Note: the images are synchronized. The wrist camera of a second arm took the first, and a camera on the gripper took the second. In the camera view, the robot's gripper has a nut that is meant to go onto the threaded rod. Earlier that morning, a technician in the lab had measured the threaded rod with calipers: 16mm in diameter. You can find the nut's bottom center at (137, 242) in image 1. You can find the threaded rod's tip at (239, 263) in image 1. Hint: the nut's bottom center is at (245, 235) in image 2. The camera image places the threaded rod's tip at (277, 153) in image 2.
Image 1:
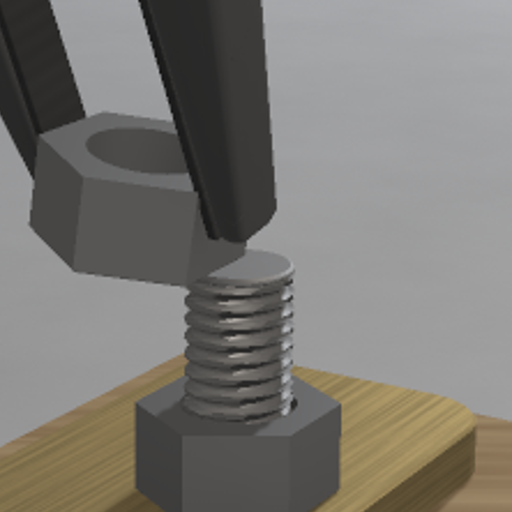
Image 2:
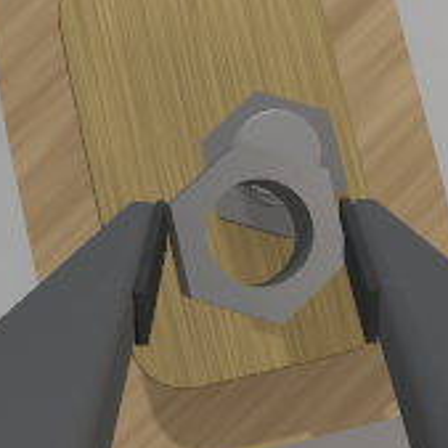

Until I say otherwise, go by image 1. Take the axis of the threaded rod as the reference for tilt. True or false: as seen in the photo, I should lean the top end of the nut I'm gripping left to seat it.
True

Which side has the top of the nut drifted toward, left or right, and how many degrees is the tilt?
Right, 7.1°

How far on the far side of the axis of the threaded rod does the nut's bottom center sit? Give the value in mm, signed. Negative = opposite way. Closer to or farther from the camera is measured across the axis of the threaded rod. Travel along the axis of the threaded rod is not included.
-6

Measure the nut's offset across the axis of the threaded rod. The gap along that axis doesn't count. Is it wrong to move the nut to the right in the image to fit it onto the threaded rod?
No

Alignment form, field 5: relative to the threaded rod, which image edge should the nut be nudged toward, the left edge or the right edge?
Right edge

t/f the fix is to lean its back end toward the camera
false

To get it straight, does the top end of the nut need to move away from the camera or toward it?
Away
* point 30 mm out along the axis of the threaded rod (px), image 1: (241, 54)
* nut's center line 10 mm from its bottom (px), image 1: (145, 175)
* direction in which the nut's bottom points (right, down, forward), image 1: [-0.17, 0.92, 0.36]
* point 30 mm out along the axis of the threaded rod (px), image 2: (283, 133)
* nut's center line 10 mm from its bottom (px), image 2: (256, 233)
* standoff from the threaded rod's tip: 5 mm
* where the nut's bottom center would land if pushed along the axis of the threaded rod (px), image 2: (245, 236)
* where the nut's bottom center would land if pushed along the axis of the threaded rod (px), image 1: (137, 276)

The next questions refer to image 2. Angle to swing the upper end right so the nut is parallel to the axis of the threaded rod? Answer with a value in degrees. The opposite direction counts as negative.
-9.9
